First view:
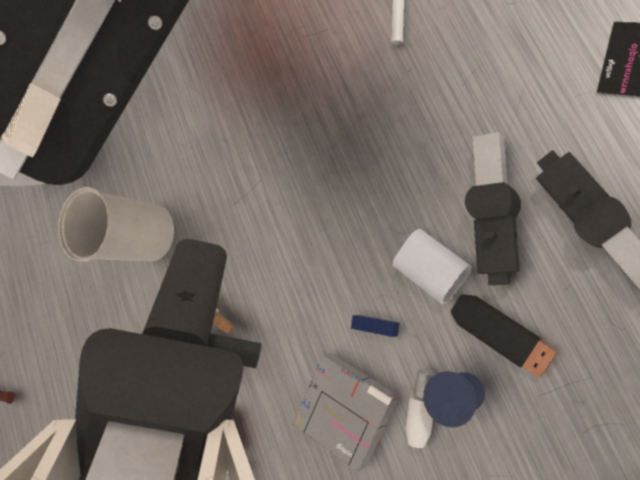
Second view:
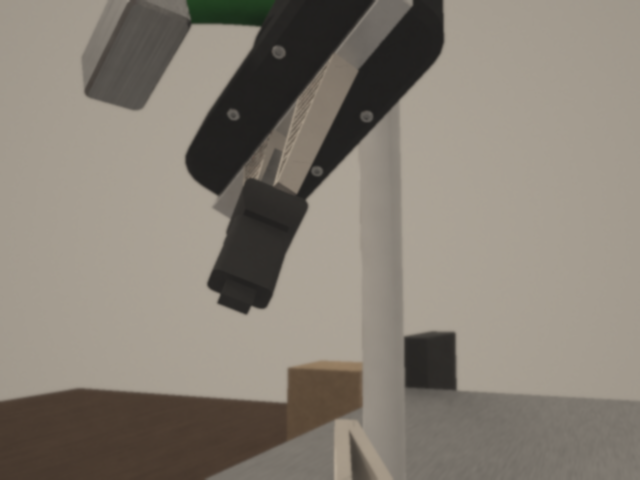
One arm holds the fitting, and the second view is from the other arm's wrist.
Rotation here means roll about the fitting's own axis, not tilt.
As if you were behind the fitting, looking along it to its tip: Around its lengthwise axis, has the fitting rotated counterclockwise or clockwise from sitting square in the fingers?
Clockwise
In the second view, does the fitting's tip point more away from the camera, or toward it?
Toward
